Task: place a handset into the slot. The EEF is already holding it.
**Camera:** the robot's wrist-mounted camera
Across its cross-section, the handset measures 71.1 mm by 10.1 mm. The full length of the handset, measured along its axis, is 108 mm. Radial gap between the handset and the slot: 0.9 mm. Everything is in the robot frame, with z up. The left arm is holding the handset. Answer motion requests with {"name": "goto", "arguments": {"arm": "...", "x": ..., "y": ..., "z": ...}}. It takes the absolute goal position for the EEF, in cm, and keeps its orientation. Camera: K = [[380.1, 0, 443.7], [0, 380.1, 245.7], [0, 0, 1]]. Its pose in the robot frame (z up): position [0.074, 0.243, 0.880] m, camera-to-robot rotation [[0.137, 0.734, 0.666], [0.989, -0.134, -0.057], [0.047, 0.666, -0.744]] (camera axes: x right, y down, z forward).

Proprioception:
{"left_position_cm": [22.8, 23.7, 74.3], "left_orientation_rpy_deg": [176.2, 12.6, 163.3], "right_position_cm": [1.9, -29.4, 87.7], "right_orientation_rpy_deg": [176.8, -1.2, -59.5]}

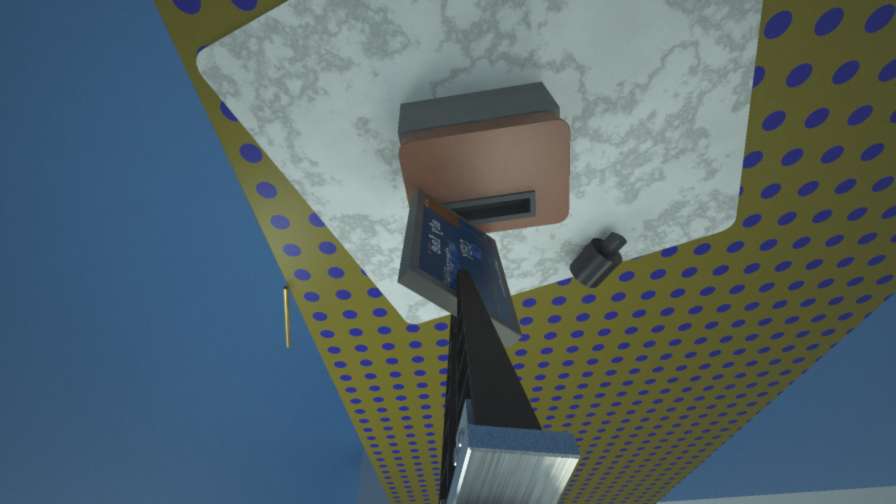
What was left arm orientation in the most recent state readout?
[176.2, 12.6, 163.3]
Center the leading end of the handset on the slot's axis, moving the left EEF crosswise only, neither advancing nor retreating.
{"name": "goto", "arguments": {"arm": "left", "x": 22.8, "y": 25.8, "z": 74.3}}
